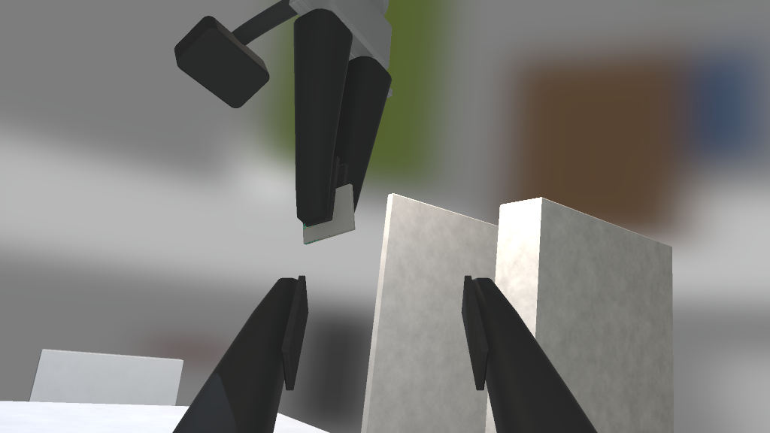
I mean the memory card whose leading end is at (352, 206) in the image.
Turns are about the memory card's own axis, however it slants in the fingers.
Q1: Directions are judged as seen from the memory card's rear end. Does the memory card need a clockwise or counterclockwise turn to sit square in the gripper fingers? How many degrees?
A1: Counterclockwise, 11°

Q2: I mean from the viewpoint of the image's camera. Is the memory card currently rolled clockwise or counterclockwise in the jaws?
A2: Counterclockwise

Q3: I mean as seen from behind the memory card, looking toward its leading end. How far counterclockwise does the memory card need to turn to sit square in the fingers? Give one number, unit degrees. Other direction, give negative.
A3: +11

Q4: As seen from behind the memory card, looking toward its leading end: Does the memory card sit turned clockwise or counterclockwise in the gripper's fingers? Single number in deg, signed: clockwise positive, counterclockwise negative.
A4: +11
